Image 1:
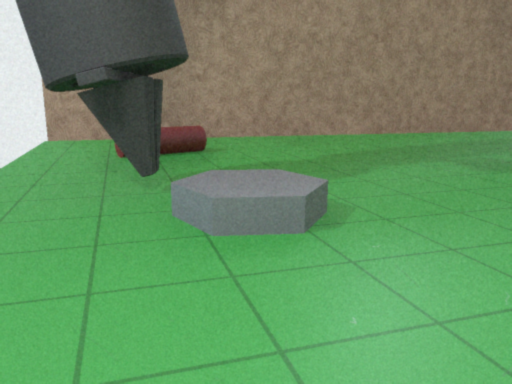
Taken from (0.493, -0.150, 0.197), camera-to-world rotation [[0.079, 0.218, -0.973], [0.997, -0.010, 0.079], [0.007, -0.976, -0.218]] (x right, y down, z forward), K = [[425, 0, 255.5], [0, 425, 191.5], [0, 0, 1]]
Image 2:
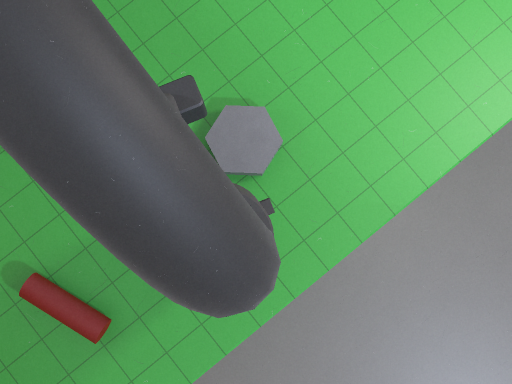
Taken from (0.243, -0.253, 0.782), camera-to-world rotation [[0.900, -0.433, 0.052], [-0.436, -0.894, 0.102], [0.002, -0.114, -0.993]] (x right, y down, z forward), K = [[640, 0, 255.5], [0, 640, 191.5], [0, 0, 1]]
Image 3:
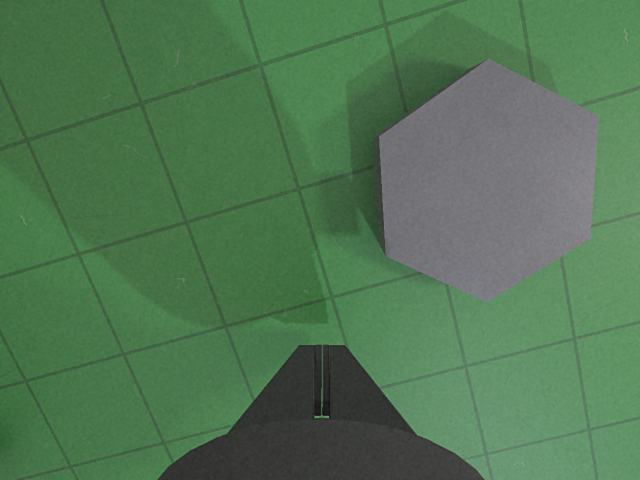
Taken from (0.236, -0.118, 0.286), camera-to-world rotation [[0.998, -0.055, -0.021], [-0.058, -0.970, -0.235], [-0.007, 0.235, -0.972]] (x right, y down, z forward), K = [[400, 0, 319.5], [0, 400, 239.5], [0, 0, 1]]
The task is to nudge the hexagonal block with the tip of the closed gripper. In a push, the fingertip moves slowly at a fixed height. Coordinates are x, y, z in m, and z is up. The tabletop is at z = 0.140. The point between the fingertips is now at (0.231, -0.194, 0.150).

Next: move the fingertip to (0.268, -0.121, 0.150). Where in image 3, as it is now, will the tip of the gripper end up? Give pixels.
(422, 144)

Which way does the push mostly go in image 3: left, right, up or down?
up

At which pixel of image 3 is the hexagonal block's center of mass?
(478, 186)

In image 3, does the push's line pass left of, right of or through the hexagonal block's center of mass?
Left of it

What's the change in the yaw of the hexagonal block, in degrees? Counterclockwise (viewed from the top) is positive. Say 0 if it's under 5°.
-36
